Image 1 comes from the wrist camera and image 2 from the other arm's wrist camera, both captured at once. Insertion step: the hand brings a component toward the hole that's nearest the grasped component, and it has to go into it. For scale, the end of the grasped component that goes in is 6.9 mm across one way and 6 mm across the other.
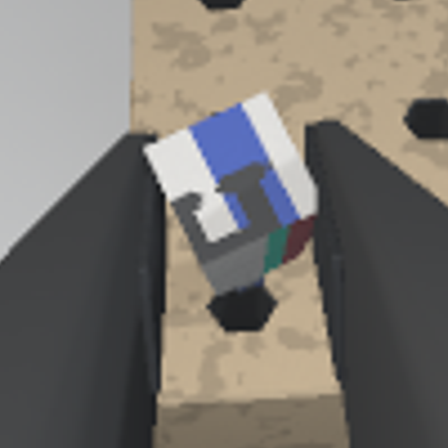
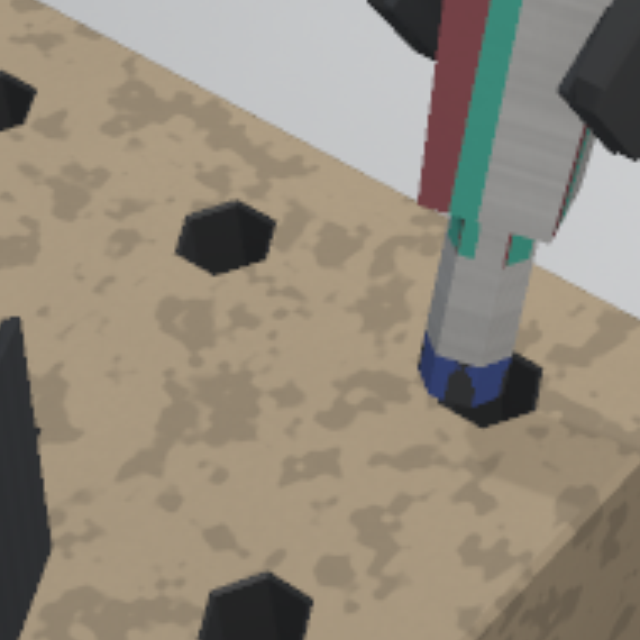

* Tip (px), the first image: (241, 267)
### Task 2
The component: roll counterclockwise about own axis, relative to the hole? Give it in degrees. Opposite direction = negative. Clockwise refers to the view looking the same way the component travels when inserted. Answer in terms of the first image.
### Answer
22
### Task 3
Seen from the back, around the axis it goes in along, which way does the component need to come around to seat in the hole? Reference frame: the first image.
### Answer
Clockwise
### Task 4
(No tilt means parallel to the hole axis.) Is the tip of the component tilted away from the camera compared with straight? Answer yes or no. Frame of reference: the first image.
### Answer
yes
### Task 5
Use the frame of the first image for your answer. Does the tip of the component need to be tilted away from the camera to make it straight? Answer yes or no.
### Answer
no
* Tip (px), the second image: (459, 384)
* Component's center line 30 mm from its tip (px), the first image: (236, 204)
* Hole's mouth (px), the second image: (490, 385)
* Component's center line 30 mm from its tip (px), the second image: (536, 29)
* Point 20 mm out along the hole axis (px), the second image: (477, 203)
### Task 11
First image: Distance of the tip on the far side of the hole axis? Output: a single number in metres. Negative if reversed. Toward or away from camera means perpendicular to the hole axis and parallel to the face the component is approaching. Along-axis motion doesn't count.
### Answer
0.003
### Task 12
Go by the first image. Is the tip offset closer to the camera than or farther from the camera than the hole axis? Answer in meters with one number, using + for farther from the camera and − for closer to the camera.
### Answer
0.003
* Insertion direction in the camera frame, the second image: [0.03, 0.71, 0.71]
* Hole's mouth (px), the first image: (242, 305)
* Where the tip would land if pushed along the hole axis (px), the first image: (242, 282)
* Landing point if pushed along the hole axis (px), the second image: (461, 411)
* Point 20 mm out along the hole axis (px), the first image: (235, 207)
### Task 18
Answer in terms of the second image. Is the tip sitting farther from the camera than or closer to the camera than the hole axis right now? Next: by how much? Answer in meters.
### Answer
Closer, 0.002 m
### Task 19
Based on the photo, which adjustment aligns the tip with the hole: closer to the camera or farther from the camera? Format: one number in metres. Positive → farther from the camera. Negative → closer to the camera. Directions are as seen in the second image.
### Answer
0.002
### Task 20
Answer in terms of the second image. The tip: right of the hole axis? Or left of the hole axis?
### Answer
Left
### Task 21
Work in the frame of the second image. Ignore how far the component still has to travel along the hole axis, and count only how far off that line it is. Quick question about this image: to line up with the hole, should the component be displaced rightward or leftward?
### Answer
It should be displaced rightward.
